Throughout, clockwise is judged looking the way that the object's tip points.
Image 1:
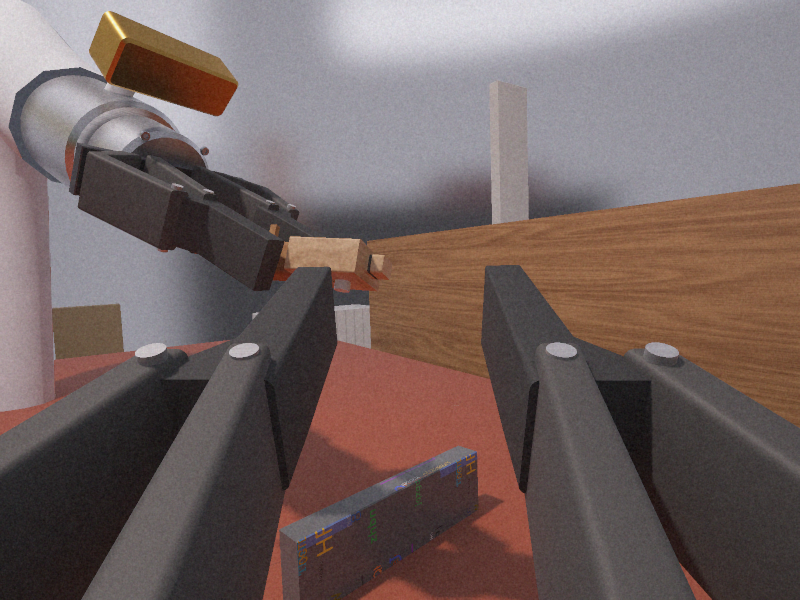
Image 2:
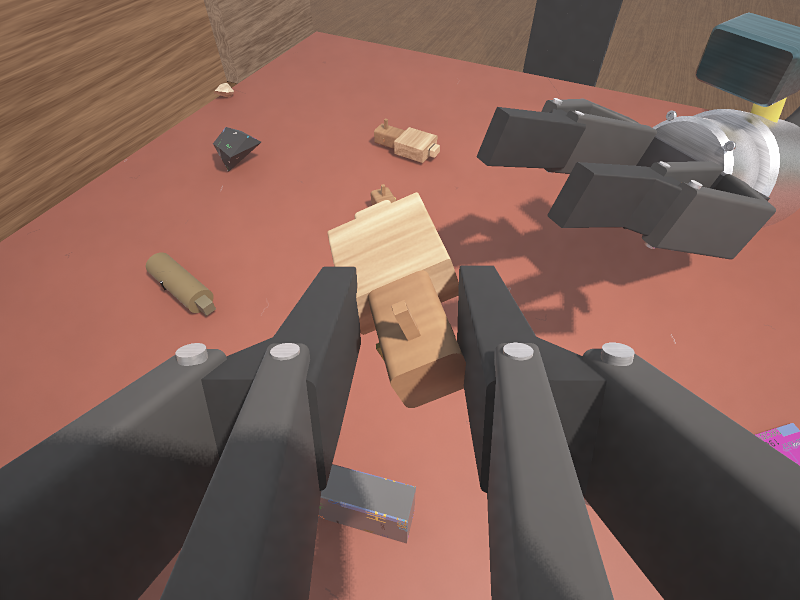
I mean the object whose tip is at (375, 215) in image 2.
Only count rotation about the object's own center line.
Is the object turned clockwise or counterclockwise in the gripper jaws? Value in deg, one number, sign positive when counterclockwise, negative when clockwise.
+17
